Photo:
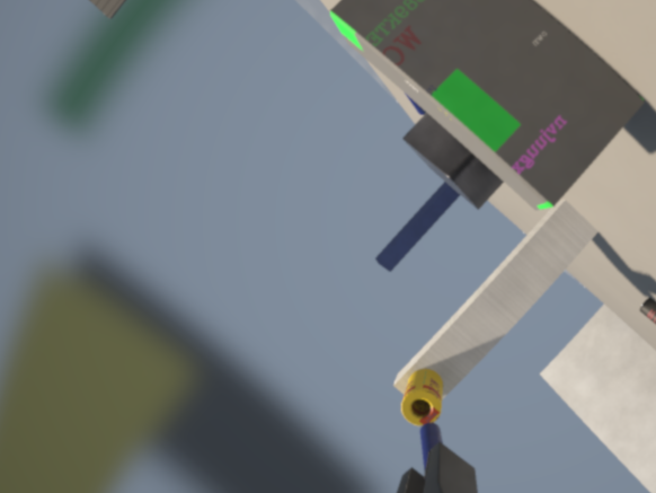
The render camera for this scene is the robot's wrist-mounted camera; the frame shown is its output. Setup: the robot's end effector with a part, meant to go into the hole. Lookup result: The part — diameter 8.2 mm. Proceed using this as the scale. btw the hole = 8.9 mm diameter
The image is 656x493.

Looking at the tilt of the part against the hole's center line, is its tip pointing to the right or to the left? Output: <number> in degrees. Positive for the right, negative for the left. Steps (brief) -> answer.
Tip at (430, 431)
10 mm back along its center line: (432, 444)
If it were straight, that would be at (428, 442)
The difference has a component of 3.6 px to the right
At about 2.69 px/mm, that's 3.6 / 2.69 = 1.3 mm
Its rear end leans asin(1.3 / 10) = 7° that way, so its tip points to the left
Final answer: -7
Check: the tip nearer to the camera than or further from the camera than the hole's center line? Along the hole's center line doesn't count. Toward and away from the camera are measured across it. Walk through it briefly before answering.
Tip at (430, 431), hole at (421, 408)
Gap along the axis ≈ 22.7 mm
Pushed straight in, it lands at (432, 408)
Its miss has a component of 1.7 px nearer to the camera
Scale that way ≈ 2.02 px/mm
Offset = 1.7 / 2.02 = 0.8 mm
Final answer: Nearer
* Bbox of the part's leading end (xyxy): [419, 422, 440, 439]
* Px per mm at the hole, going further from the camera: 2.0
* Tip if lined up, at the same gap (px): (416, 431)
